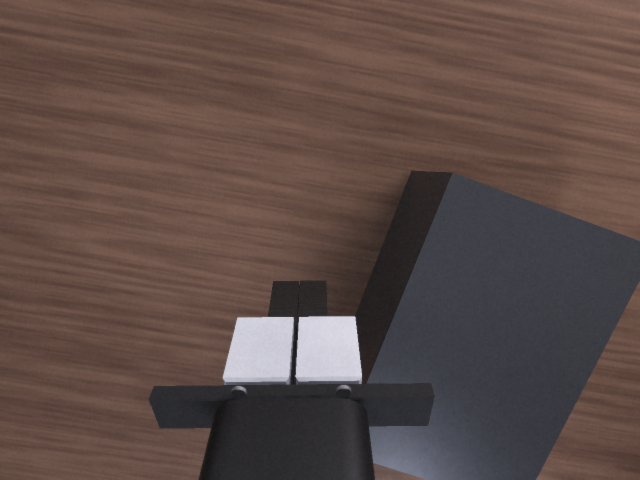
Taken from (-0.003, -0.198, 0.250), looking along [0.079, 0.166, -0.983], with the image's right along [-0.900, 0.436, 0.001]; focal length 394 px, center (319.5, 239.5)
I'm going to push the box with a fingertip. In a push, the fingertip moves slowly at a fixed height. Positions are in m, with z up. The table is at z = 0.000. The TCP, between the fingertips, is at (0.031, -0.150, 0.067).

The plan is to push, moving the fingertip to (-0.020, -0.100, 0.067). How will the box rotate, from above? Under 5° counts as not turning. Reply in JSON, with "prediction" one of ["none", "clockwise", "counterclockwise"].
{"prediction": "none"}

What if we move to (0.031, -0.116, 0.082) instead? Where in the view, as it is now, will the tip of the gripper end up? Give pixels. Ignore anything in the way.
(332, 362)

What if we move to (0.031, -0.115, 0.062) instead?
(331, 343)
